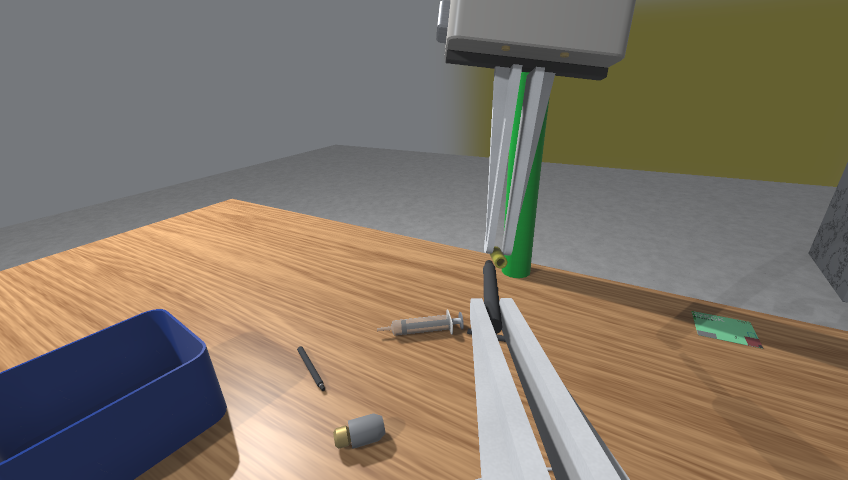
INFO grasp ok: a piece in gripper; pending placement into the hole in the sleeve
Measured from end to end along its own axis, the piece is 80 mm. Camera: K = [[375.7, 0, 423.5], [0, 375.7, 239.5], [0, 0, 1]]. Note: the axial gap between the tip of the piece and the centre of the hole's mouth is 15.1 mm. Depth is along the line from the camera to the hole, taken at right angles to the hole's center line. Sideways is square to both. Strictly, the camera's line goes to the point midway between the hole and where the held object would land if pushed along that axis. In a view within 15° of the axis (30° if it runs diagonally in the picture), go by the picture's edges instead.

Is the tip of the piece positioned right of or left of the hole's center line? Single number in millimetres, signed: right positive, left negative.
-7

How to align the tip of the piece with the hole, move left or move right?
right

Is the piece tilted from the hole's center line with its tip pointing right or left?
right

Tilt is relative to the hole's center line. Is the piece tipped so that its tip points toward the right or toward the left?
Its tip points toward the right.

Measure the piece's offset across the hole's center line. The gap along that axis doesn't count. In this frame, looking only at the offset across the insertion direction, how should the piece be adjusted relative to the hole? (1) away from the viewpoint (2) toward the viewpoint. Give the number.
1

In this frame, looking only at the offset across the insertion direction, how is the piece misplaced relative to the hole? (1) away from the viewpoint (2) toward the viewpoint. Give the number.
2

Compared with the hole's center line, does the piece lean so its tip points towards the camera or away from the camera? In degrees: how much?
away, 3.4 deg

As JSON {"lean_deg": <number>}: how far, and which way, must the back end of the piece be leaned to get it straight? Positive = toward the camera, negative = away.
{"lean_deg": -3.4}

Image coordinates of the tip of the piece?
[488, 263]

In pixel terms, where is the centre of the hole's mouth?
[501, 262]

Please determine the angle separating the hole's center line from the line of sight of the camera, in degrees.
21.4 deg

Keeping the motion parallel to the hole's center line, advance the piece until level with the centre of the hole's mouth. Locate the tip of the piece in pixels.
[485, 256]

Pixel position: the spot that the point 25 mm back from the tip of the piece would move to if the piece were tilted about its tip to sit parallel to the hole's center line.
[495, 278]
